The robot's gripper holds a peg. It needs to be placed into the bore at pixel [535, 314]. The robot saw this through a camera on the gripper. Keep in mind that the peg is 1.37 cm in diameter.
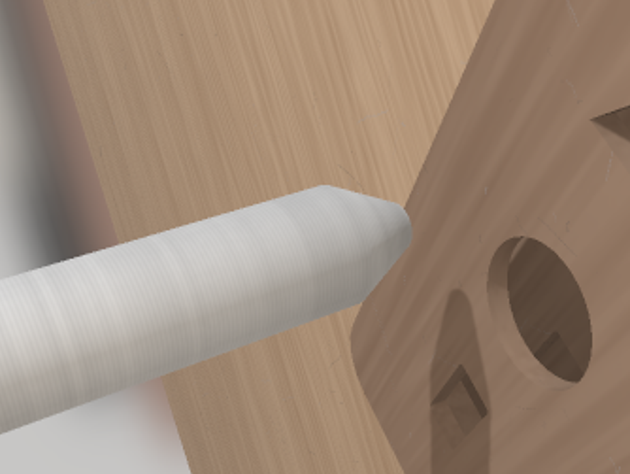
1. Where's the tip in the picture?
(397, 225)
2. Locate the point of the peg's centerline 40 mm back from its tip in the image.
(56, 338)
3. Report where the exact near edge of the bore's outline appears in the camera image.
(586, 305)
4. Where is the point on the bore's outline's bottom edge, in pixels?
(558, 390)
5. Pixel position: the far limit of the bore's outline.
(492, 322)
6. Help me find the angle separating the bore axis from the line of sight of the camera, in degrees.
56°
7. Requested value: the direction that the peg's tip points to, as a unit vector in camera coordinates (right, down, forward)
[0.87, -0.32, 0.36]
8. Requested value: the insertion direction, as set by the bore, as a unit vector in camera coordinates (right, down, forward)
[0.91, -0.29, 0.28]
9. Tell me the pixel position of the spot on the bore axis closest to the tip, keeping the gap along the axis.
(465, 338)
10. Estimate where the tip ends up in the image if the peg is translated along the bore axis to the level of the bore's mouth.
(464, 206)
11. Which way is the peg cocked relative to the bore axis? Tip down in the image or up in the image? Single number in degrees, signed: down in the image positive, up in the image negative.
-2
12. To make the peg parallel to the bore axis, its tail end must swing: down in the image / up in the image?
Up
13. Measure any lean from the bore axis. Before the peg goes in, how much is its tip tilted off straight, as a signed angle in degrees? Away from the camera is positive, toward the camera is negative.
+5°
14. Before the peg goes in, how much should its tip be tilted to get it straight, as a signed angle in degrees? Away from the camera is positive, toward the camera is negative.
-5°
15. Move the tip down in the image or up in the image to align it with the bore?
Down
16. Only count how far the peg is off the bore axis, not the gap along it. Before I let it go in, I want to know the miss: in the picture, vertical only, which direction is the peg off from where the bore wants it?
Up
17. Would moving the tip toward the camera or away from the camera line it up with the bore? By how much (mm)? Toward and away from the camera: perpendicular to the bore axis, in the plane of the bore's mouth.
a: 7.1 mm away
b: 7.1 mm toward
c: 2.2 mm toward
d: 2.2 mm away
b
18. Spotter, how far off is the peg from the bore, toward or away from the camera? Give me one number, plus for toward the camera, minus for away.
-7.1 mm
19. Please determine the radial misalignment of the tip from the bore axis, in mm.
15.6 mm
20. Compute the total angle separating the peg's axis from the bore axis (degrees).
6°
